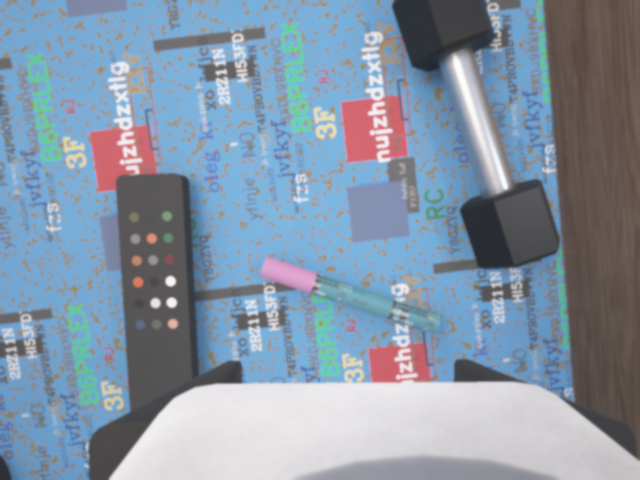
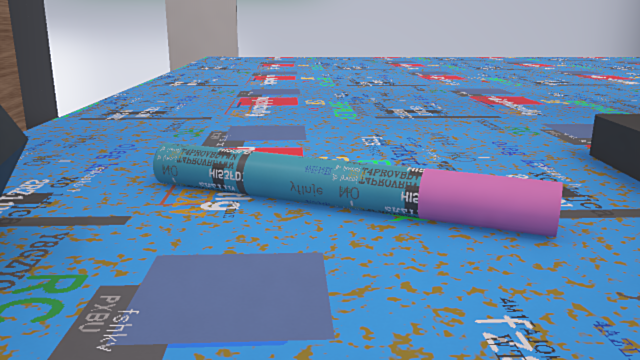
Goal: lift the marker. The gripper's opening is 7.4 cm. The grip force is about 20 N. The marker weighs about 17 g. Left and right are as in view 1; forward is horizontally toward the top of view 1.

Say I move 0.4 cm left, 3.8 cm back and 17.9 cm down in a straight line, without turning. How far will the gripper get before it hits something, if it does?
All the way
